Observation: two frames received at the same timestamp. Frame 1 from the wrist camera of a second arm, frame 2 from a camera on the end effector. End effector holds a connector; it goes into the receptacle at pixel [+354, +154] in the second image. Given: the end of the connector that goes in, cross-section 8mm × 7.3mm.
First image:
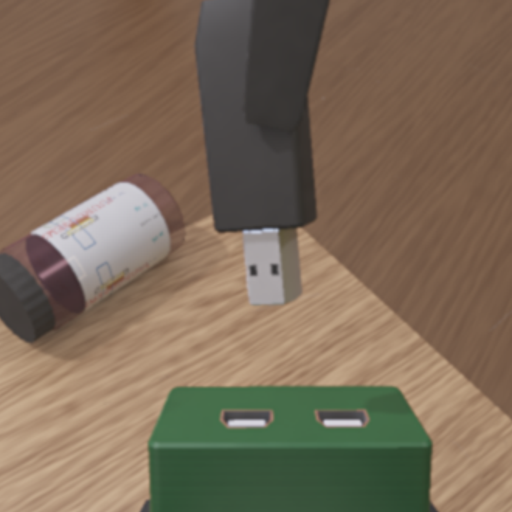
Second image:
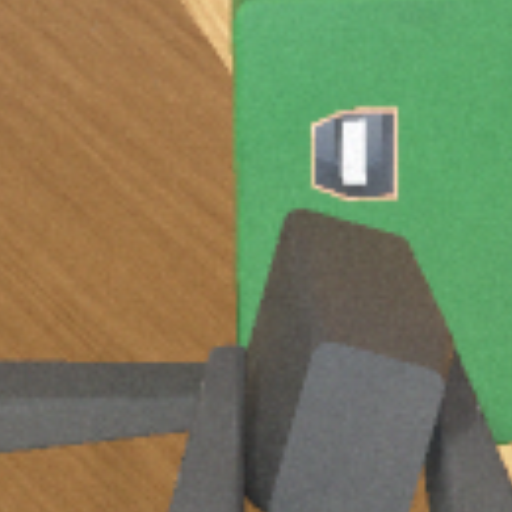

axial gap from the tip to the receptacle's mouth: 22.2 mm

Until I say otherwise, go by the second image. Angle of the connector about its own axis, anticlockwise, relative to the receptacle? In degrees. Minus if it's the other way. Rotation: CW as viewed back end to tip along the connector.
-17.1

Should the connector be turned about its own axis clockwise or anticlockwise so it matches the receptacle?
anticlockwise
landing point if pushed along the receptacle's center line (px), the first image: (273, 429)
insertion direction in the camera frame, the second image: [-0.04, -0.08, 1.00]
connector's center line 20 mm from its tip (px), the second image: (331, 334)

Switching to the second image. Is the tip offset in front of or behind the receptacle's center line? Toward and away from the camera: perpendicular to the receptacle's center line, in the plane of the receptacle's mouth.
behind
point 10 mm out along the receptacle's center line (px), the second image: (364, 181)
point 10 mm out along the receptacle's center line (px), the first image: (246, 364)

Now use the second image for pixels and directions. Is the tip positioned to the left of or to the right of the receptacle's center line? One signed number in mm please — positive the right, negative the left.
-6.2

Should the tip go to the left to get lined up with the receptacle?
no
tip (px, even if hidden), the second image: (318, 273)
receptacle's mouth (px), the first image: (246, 418)

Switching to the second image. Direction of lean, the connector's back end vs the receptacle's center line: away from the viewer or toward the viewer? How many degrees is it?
toward, 5.2°

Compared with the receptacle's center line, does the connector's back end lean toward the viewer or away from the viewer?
toward
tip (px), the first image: (273, 300)
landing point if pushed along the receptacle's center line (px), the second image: (303, 201)

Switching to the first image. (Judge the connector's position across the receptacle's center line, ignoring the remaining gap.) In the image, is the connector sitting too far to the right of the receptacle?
Yes

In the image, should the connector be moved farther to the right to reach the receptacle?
No
